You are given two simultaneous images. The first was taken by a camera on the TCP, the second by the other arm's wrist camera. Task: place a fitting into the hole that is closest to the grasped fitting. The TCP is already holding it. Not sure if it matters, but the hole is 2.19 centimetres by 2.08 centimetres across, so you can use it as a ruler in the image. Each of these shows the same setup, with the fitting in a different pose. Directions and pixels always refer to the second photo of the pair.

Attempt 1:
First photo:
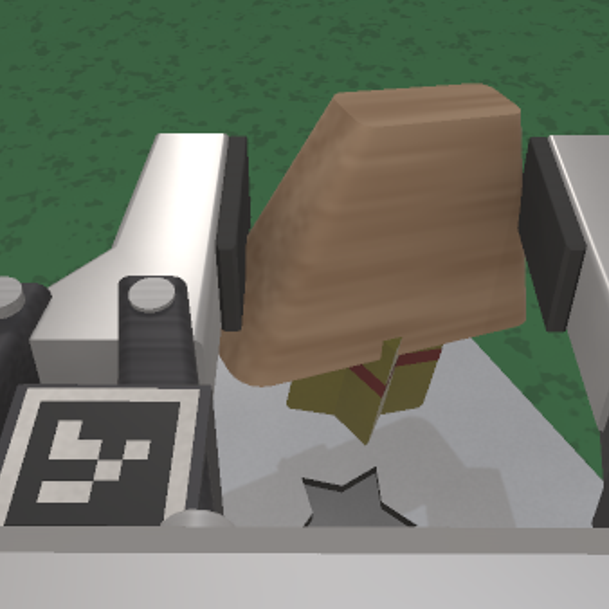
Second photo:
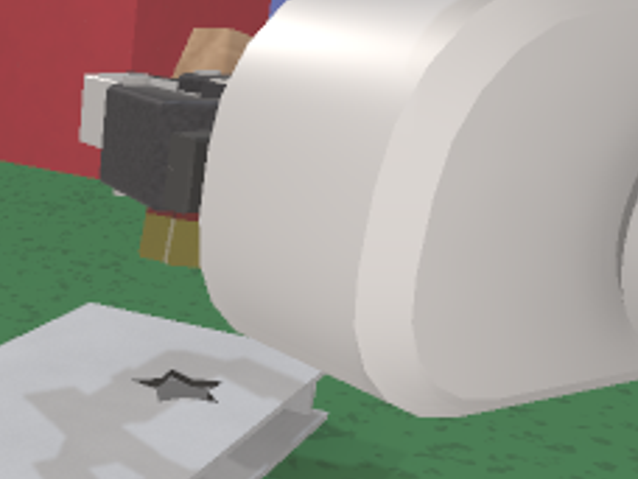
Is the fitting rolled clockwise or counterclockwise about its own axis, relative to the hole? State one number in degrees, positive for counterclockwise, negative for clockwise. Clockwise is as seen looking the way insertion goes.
0
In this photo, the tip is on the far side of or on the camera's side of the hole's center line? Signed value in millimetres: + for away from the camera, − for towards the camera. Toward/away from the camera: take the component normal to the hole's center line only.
1.0

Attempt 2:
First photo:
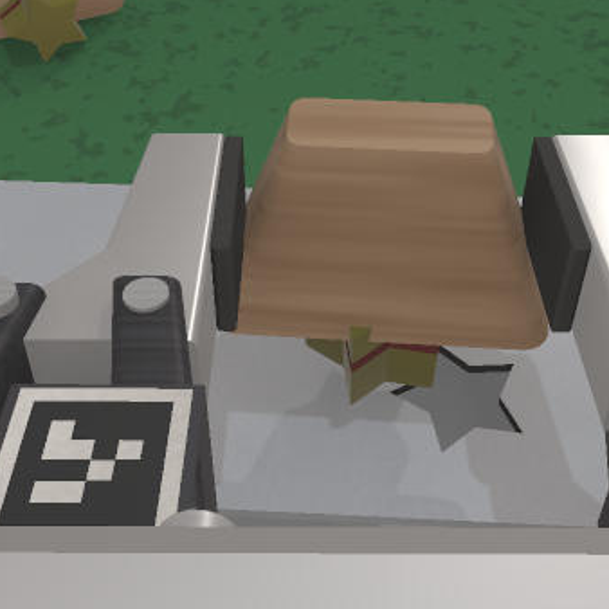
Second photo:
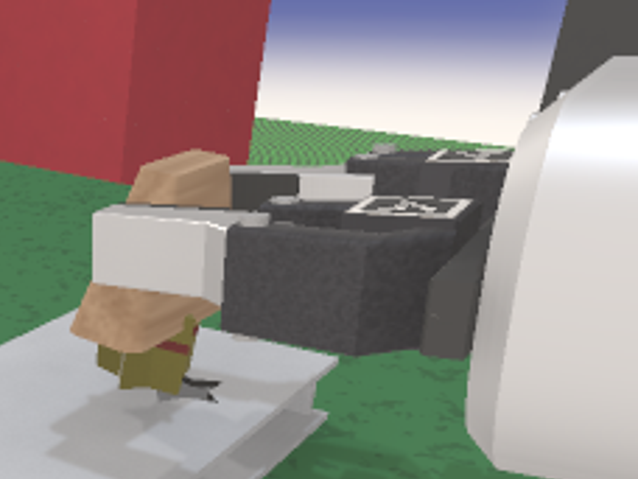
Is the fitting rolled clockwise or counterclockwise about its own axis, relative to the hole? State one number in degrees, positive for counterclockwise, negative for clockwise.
-1
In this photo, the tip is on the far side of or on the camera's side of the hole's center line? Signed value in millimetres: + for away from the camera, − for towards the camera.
-11.6

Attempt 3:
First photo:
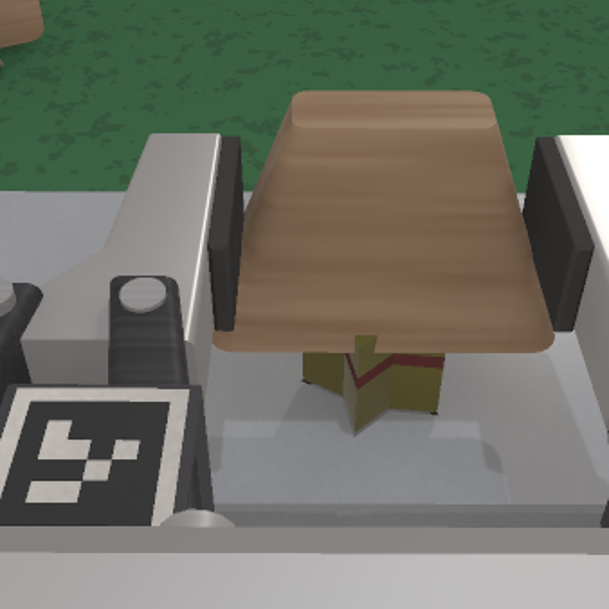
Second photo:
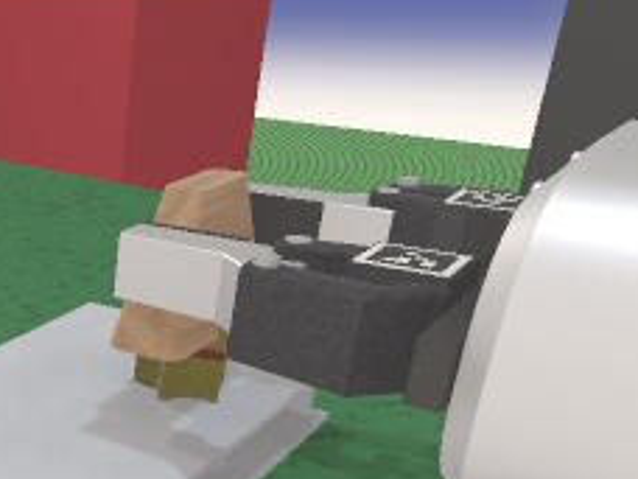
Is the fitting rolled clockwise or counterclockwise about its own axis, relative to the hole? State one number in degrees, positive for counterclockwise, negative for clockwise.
0
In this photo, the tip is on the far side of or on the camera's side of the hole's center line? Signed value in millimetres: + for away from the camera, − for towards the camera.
-0.1

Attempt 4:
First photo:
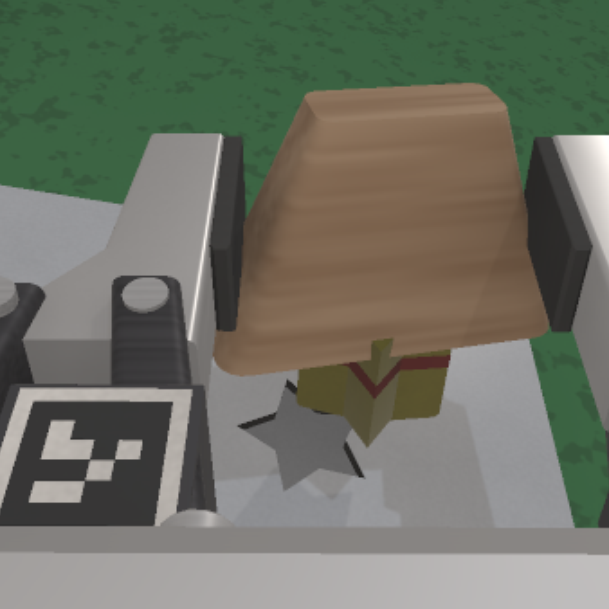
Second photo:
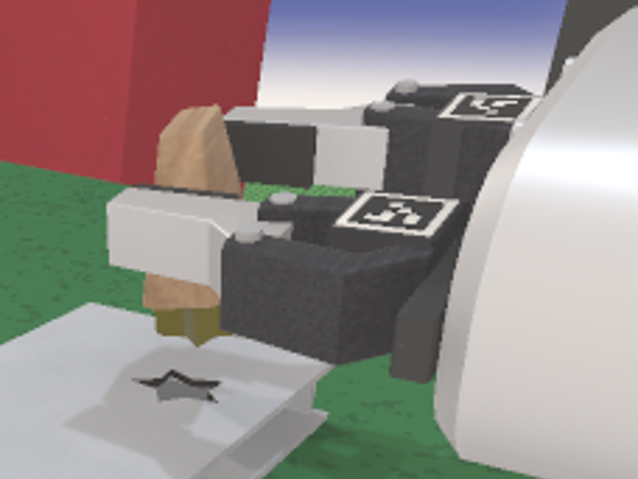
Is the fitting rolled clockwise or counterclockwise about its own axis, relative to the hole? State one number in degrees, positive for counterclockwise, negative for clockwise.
14
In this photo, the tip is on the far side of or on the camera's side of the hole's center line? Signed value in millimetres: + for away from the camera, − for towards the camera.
5.4

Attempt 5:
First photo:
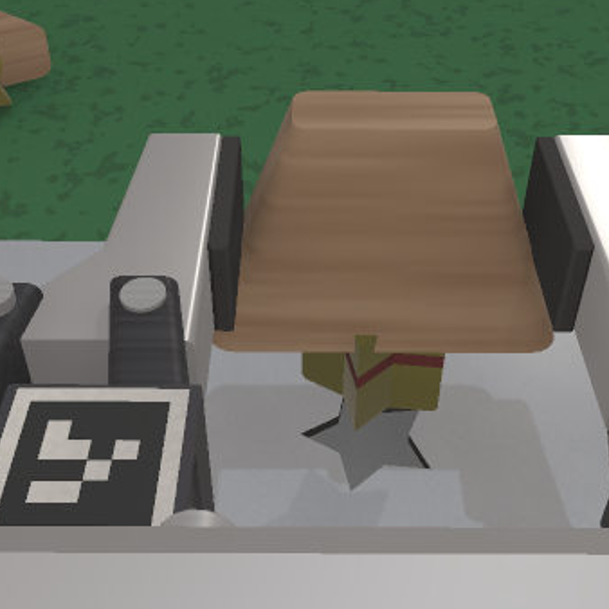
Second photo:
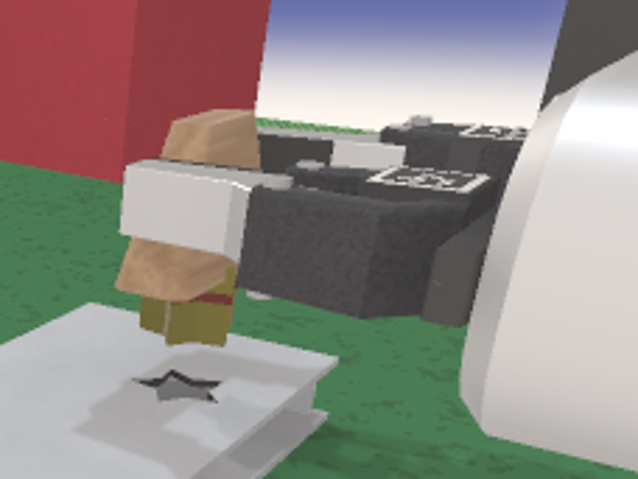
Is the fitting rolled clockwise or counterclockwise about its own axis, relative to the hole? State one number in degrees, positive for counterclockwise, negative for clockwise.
0
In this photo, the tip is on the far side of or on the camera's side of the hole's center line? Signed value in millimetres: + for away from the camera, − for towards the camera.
0.0

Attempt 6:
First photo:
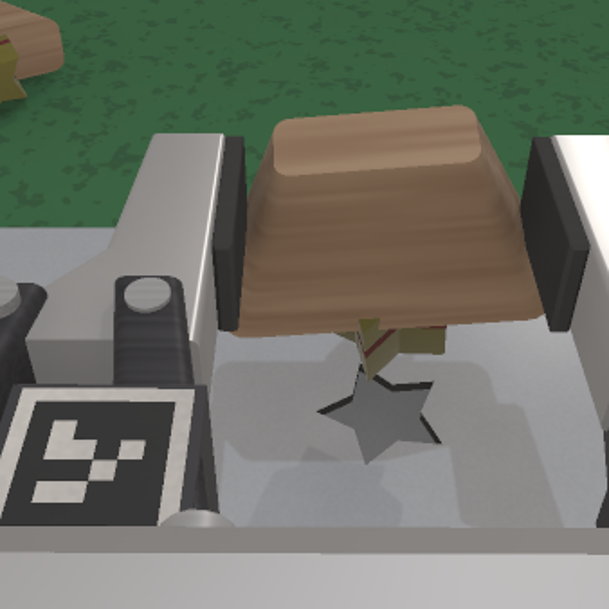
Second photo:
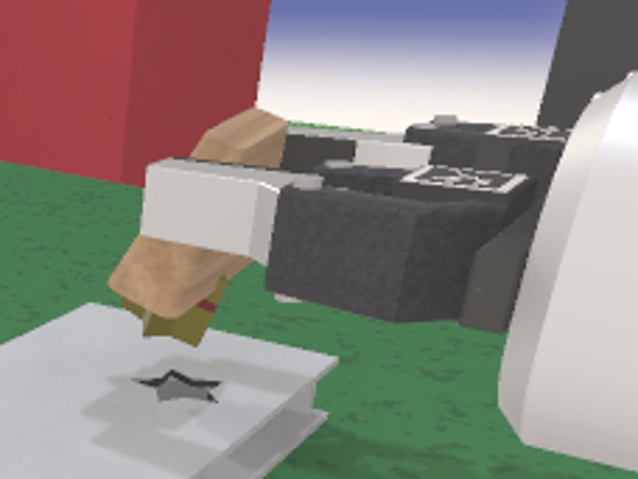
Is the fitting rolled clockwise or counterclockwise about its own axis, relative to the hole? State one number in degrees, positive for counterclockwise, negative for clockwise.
1
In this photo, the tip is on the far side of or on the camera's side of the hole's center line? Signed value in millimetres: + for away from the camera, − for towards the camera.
2.1
